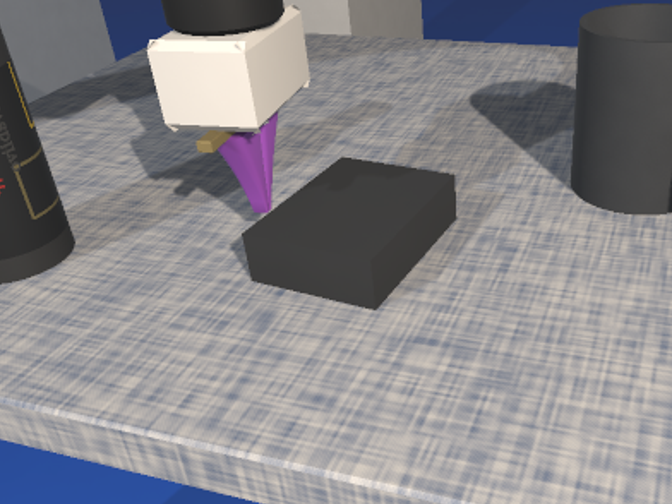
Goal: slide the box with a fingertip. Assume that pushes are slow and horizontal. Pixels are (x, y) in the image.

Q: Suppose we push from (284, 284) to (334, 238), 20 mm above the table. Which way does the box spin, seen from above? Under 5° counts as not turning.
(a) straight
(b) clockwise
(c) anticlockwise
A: a
